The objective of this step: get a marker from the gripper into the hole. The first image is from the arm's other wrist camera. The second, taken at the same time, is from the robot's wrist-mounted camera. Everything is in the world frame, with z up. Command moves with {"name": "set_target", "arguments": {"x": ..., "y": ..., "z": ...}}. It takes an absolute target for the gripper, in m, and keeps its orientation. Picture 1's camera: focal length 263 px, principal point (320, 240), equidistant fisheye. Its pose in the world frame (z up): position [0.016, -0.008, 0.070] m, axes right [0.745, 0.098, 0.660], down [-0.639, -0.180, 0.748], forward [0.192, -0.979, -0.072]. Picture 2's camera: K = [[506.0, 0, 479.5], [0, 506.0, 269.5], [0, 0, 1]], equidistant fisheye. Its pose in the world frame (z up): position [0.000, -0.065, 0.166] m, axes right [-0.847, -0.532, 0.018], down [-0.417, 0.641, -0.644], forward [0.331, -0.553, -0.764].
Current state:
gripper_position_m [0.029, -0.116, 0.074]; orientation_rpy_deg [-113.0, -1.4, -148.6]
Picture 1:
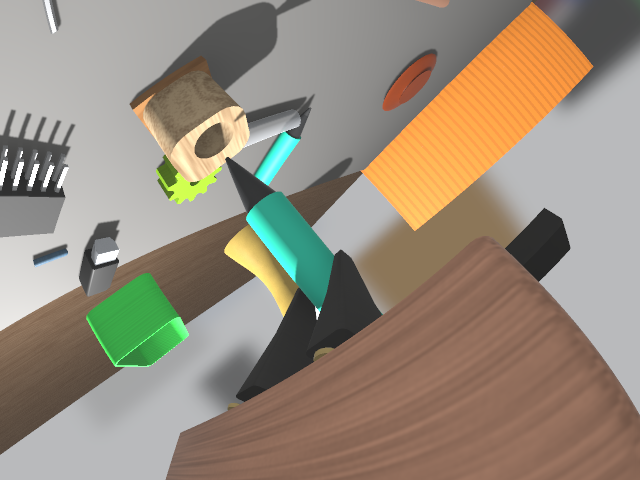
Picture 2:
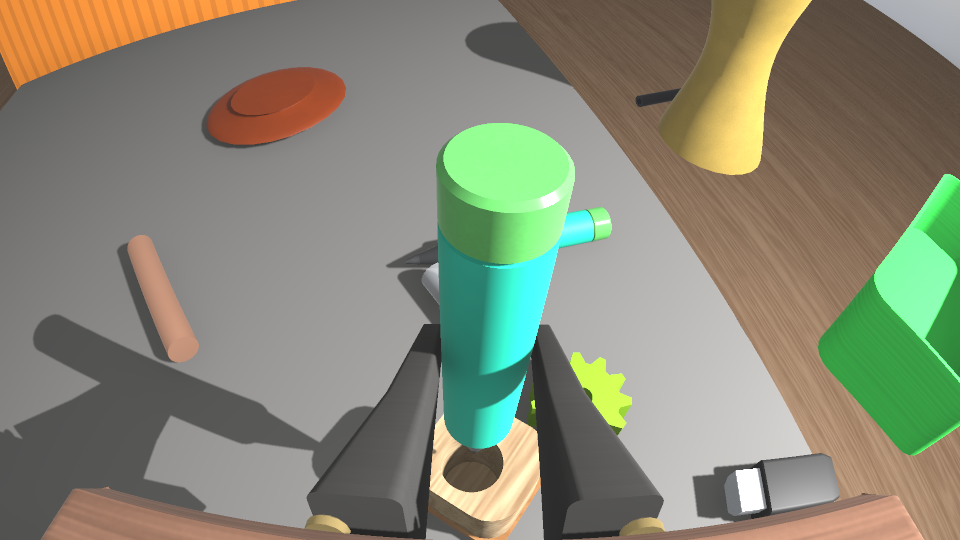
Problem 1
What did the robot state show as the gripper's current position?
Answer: [0.029, -0.116, 0.074]
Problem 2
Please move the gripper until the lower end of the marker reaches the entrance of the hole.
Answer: {"name": "set_target", "arguments": {"x": 0.030, "y": -0.115, "z": 0.062}}
